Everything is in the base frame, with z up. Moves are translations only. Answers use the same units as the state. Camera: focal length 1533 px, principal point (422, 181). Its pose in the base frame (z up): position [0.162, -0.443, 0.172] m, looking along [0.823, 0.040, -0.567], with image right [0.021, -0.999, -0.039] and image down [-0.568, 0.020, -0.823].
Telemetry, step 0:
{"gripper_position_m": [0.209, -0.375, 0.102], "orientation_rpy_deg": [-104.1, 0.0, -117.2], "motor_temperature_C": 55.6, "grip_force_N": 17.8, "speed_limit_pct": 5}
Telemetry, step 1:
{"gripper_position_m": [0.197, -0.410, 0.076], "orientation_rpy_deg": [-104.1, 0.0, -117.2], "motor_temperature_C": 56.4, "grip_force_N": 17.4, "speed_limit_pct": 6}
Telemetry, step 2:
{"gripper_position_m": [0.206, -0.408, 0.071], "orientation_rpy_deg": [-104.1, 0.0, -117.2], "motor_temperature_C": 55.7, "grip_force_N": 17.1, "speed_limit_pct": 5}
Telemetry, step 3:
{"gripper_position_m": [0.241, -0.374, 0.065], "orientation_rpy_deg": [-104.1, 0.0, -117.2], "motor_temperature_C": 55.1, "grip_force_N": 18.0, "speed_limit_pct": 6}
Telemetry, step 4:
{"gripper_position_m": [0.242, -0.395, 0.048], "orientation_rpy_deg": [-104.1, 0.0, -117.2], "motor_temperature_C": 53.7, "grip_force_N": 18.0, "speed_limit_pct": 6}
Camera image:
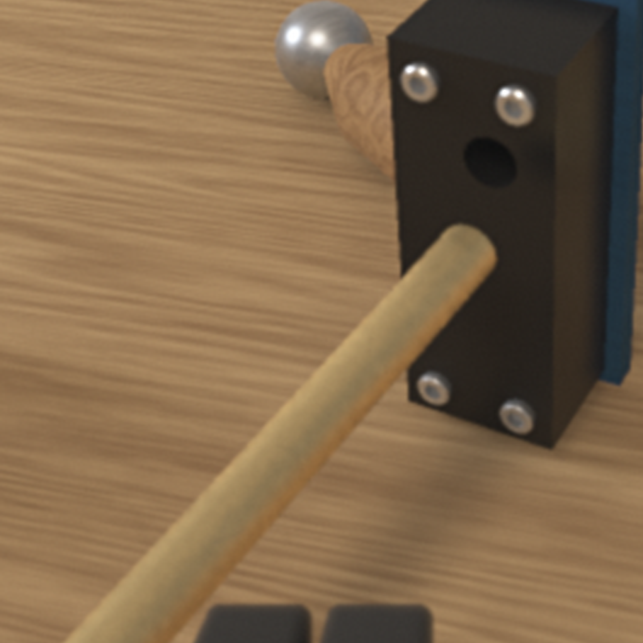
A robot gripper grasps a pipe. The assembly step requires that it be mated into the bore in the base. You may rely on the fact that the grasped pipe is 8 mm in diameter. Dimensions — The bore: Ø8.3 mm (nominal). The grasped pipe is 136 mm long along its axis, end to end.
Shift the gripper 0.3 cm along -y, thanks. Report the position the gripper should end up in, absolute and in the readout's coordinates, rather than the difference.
[0.242, -0.398, 0.048]
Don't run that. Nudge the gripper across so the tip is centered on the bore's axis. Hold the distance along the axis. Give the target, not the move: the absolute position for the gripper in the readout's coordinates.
[0.243, -0.393, 0.054]
